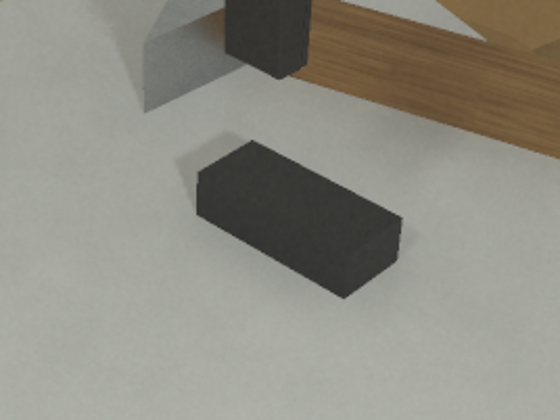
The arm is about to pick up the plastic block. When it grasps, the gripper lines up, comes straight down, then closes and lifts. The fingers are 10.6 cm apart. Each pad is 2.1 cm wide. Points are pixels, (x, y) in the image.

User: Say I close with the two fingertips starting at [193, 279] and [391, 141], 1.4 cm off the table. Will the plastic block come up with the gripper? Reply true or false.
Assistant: true
